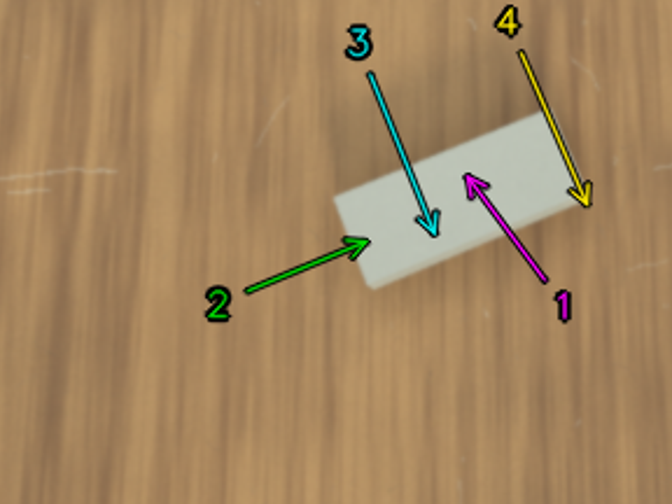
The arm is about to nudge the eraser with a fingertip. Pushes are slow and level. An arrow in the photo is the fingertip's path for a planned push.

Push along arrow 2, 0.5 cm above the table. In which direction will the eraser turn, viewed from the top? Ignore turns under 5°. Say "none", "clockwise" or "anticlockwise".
none

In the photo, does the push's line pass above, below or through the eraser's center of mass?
Through it

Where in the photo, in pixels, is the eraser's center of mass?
(461, 199)

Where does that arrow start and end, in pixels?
From (247, 291) to (366, 241)
